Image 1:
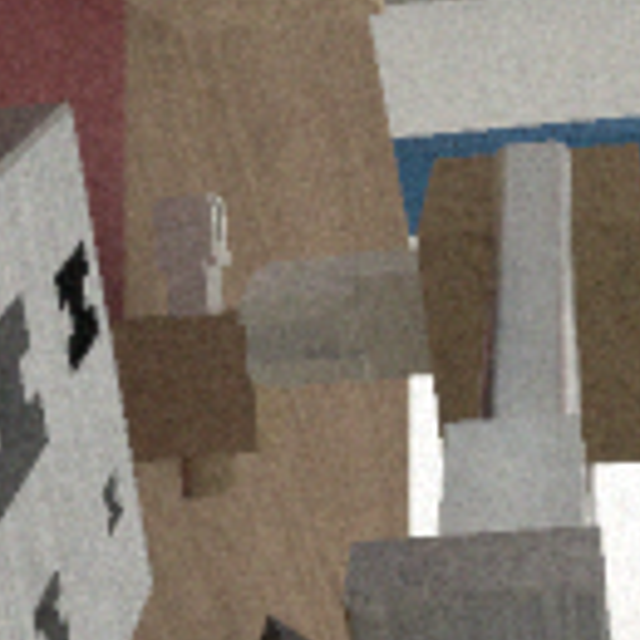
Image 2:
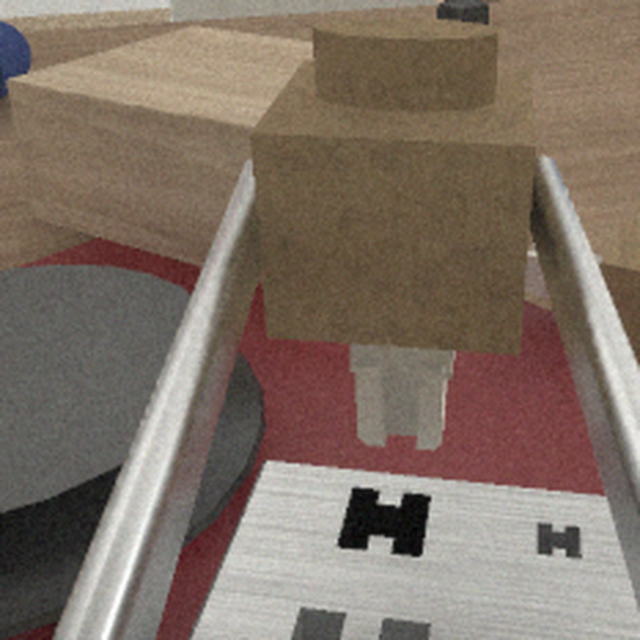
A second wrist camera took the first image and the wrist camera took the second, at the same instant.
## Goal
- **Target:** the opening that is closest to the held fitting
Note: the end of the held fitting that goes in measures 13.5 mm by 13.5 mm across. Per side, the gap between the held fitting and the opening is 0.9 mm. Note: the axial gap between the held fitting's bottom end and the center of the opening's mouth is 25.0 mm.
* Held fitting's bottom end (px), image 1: (250, 324)
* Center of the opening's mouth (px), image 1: (77, 306)
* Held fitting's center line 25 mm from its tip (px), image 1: (424, 311)
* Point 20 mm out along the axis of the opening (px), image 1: (215, 293)
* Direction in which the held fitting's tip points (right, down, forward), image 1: [-1.00, 0.08, 0.03]
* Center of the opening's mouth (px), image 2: (385, 520)
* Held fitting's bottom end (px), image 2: (404, 425)
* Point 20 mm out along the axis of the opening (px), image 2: (385, 433)
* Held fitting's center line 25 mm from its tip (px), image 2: (404, 298)
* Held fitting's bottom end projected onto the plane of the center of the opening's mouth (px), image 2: (403, 537)
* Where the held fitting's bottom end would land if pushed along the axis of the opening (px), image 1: (75, 340)
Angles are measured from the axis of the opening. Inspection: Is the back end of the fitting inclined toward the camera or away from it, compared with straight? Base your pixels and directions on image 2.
The back end is inclined 2° toward the camera.
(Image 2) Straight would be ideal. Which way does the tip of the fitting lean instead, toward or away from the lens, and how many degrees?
Away from the lens, 2°
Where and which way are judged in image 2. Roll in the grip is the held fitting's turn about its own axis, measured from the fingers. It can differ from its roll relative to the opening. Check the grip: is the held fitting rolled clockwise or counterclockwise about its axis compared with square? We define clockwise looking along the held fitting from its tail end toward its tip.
Clockwise
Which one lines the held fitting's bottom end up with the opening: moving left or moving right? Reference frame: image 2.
Left
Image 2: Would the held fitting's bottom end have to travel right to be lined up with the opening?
No
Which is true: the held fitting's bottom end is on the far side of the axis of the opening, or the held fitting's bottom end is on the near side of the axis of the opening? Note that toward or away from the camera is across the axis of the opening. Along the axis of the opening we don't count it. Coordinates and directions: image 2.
Near side
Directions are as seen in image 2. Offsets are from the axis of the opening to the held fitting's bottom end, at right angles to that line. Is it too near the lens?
Yes
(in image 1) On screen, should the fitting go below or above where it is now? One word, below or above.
above
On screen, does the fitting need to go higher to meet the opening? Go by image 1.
Yes
